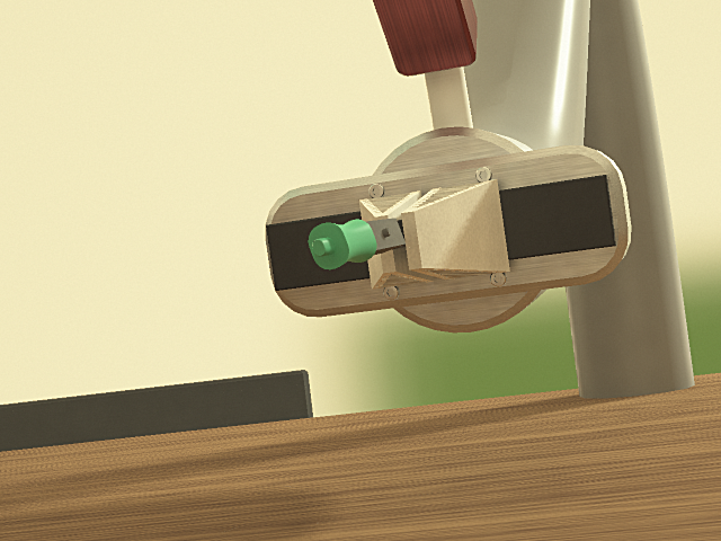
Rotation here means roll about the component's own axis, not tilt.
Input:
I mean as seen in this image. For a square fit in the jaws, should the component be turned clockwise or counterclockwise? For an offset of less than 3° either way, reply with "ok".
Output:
Clockwise
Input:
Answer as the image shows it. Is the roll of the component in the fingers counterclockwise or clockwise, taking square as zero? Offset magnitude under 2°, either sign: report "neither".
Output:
Counterclockwise
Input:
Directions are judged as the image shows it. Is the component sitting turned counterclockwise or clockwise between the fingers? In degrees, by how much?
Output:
14° counterclockwise
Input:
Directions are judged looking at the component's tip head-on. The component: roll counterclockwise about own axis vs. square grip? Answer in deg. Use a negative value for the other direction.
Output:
14
